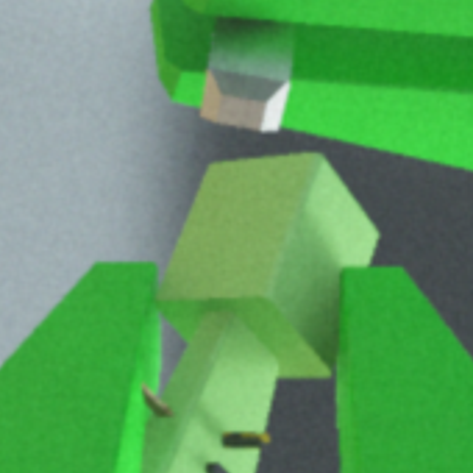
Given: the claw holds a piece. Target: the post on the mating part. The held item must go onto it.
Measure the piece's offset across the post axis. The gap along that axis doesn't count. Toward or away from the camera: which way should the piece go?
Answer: Away from the camera
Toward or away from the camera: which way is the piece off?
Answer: Toward the camera
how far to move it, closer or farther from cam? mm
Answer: farther, 5.8 mm
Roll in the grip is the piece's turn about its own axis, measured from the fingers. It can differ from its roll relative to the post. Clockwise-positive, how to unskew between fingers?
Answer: +30.7°
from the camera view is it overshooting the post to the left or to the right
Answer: to the right
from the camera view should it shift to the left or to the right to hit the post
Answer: to the left
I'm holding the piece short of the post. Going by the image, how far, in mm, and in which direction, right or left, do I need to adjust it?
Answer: 6.2 mm, left
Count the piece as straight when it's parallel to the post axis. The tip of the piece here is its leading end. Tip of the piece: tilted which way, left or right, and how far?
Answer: 11.2° to the right
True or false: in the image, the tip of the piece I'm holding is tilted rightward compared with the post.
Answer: True
